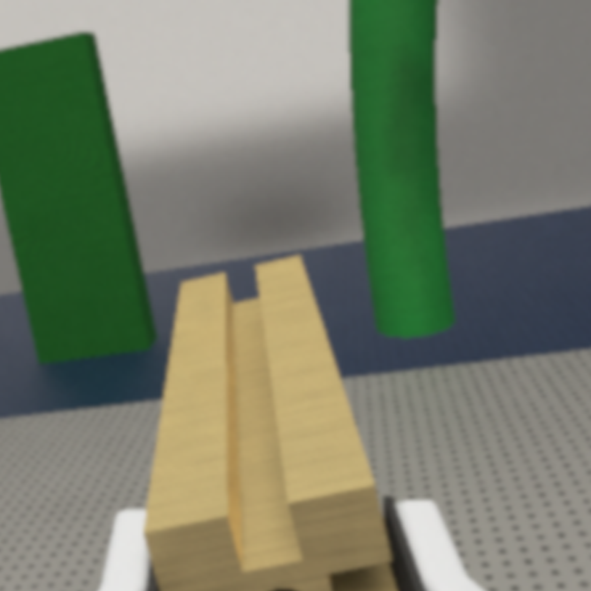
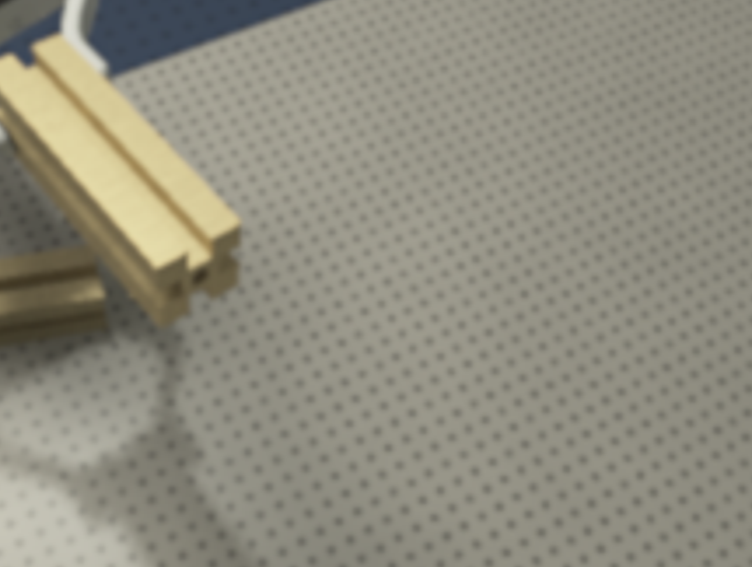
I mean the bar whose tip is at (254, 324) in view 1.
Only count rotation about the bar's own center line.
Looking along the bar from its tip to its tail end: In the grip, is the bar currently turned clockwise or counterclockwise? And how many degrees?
clockwise, 11 deg
